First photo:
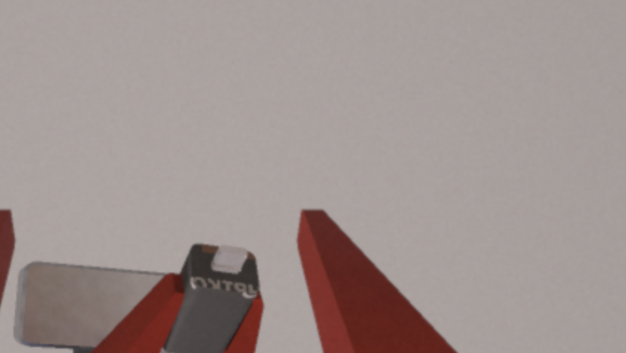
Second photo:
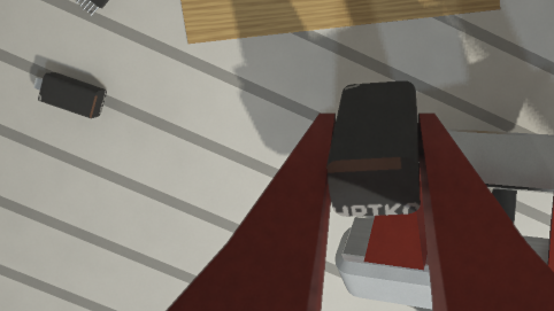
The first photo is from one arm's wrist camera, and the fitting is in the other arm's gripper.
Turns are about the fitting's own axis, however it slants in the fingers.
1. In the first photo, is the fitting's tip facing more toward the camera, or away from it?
Toward

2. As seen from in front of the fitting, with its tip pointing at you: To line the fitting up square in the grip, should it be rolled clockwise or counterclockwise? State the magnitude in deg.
6 degrees counterclockwise

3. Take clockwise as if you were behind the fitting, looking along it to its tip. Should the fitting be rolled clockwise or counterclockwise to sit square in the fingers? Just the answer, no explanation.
Clockwise
